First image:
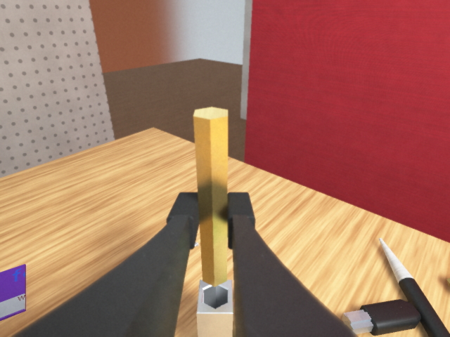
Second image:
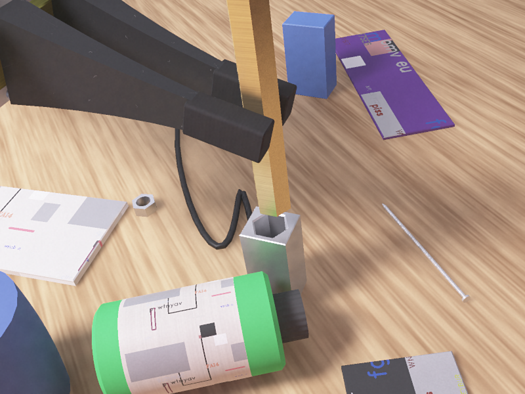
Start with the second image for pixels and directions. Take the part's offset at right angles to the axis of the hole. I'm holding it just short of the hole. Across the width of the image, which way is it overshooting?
To the right.
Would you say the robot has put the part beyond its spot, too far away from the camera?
No
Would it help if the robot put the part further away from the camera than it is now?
Yes
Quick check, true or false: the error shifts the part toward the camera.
True
